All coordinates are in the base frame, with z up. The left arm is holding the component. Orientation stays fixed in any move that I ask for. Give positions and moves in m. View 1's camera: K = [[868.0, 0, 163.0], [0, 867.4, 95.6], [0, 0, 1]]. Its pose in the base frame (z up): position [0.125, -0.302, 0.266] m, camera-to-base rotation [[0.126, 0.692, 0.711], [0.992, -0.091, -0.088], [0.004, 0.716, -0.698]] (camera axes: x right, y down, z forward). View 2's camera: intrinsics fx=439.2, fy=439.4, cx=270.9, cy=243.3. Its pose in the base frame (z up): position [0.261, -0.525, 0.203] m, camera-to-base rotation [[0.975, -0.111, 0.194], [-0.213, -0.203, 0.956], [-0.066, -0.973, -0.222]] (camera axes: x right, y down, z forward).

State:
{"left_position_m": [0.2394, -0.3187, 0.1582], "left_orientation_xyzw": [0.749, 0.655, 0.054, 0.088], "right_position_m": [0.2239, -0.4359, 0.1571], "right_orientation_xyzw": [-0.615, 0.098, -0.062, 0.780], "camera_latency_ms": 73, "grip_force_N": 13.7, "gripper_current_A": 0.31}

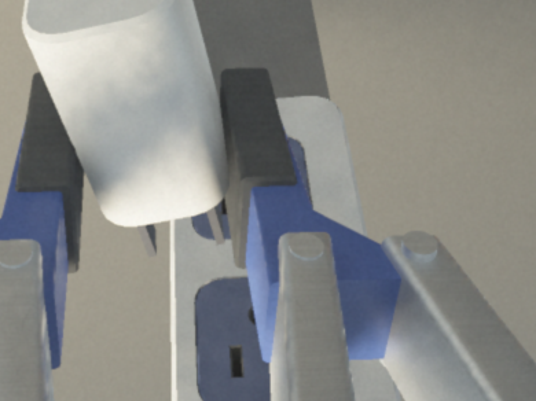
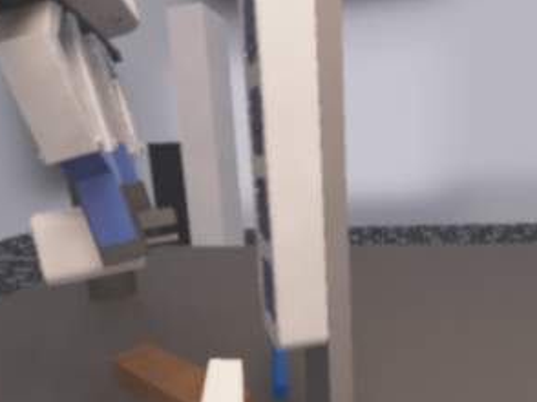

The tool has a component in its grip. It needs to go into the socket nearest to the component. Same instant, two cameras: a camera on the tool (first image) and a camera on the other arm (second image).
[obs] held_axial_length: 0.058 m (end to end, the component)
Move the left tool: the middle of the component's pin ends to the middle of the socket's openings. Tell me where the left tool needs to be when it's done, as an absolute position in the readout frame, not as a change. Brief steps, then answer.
Now at [0.2394, -0.3187, 0.1582]
Move by [0.0445, 0.0128, 0.0020]
x: 0.2394 + 0.0445 = 0.2839
y: -0.3187 + 0.0128 = -0.3059
z: 0.1582 + 0.0020 = 0.1602
Answer: [0.2839, -0.3059, 0.1602]
